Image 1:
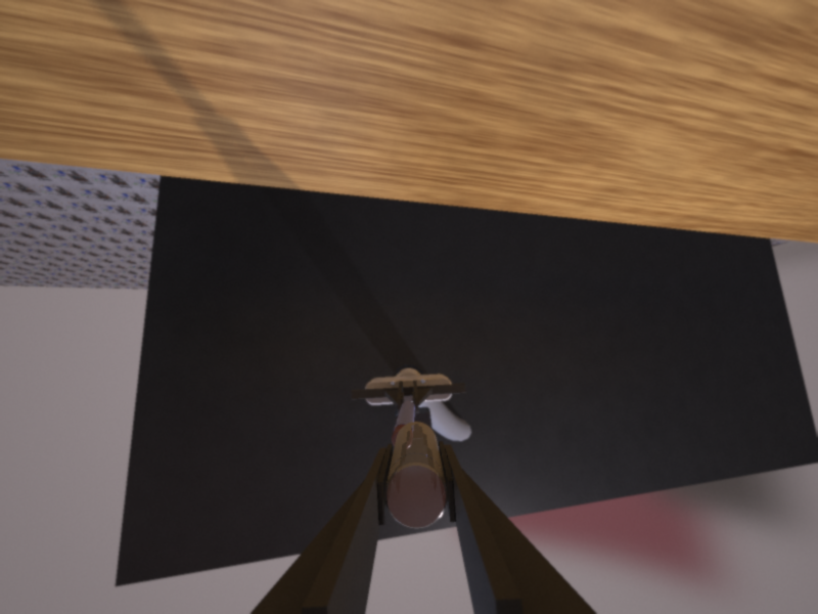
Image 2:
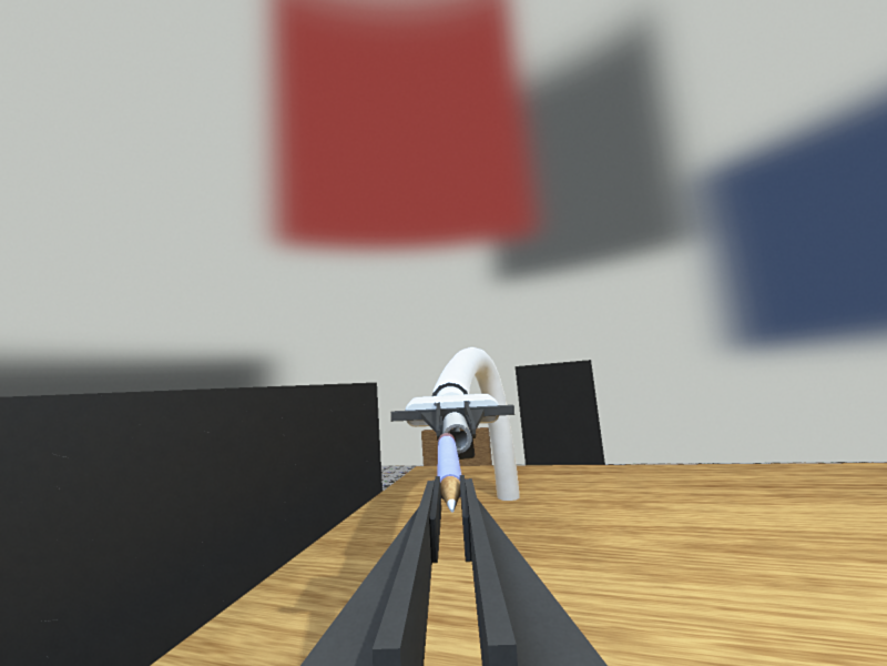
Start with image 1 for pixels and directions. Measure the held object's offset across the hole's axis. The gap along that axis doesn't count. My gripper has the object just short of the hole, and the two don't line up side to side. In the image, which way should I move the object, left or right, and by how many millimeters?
Right, 7.3 mm

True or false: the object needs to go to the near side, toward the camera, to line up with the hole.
True
